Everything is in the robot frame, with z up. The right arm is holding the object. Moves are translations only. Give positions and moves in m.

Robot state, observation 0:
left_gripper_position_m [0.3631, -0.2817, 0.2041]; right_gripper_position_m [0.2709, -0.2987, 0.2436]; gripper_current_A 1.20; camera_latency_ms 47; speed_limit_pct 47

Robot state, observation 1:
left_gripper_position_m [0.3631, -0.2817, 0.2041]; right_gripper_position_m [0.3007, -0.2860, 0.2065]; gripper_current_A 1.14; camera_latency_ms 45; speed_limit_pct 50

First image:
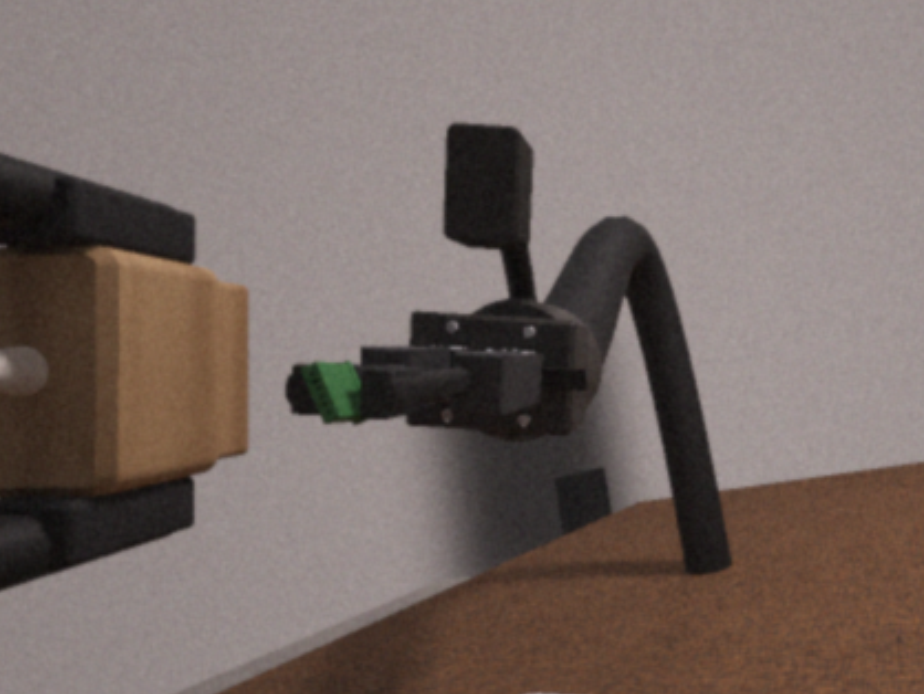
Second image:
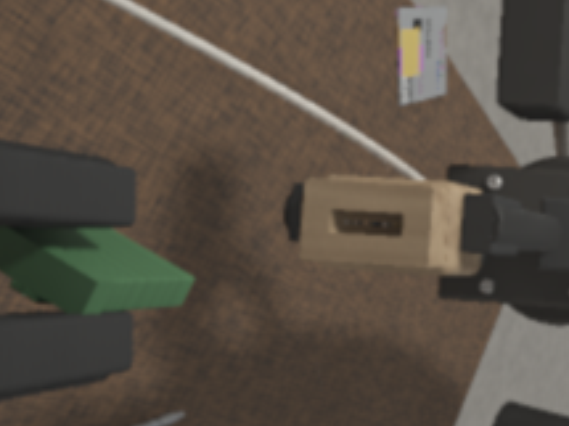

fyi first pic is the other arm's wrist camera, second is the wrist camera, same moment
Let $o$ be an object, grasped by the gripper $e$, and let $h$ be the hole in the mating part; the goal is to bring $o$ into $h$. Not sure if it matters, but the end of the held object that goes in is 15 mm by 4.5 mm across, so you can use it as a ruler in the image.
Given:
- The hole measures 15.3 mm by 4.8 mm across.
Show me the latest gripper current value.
1.14 A

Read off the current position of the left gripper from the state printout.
[0.3631, -0.2817, 0.2041]
